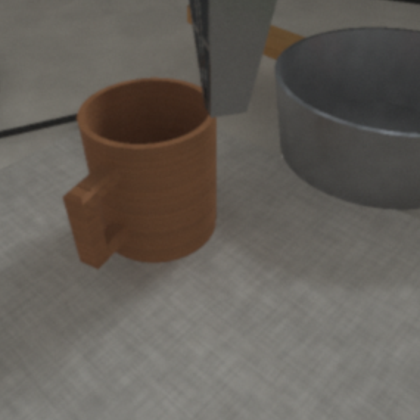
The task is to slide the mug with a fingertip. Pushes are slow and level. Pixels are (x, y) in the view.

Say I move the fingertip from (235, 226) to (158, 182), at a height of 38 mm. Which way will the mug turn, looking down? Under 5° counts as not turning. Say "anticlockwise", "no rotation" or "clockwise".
no rotation

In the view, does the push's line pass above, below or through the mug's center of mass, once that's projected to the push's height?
Through it
